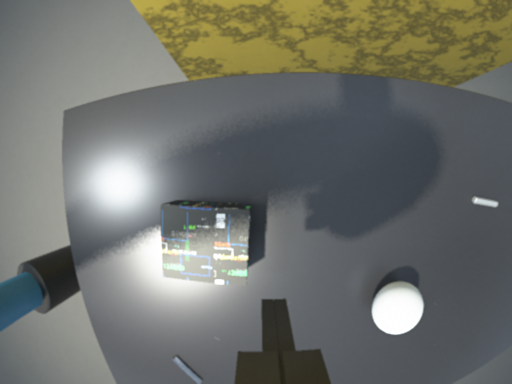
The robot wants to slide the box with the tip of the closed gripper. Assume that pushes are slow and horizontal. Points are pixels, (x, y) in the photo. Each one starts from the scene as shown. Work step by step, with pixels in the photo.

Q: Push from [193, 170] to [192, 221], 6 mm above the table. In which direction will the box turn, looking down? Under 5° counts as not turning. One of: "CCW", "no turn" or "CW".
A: Center of mass: [207, 239]
Looking along the push, its line passes 21 mm right of the center of mass.
Pushing on the right turns it counterclockwise.
Answer: CCW

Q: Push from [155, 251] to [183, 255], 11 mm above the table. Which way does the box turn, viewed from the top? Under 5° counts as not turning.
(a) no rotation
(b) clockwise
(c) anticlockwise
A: Center of mass: [207, 239]
Looking along the push, its line passes 23 mm right of the center of mass.
Pushing on the right turns it counterclockwise.
Answer: c

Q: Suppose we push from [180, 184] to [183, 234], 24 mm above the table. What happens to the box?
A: Center of mass: [207, 239]
Looking along the push, its line passes 25 mm right of the center of mass.
Pushing on the right turns it counterclockwise.
Answer: It slides, and turns counterclockwise by about 25° (seen from above).

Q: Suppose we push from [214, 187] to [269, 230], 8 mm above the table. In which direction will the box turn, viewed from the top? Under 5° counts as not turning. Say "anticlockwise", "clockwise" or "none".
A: Center of mass: [207, 239]
Looking along the push, its line passes 43 mm left of the center of mass.
Pushing on the left turns it clockwise.
Answer: clockwise

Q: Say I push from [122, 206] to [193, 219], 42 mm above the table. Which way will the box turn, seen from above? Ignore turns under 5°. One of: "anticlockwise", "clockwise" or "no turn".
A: Center of mass: [207, 239]
Looking along the push, its line passes 22 mm left of the center of mass.
Pushing on the left turns it clockwise.
Answer: clockwise

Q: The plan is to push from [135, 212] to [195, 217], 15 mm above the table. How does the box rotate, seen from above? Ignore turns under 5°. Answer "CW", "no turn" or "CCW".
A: Center of mass: [207, 239]
Looking along the push, its line passes 20 mm left of the center of mass.
Pushing on the left turns it clockwise.
Answer: CW
